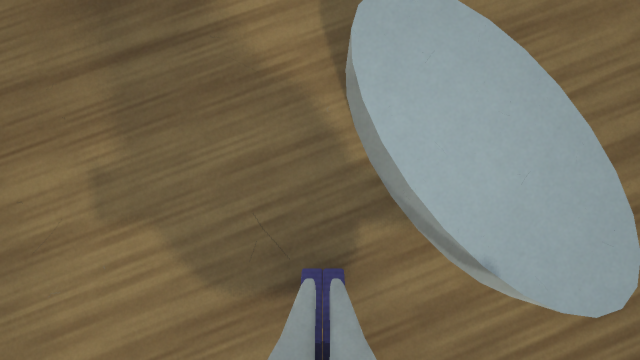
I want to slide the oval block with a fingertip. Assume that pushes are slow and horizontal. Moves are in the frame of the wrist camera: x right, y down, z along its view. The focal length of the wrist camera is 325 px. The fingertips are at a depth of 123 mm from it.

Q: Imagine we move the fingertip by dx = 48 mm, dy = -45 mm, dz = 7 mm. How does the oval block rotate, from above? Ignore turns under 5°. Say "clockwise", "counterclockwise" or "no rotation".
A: no rotation
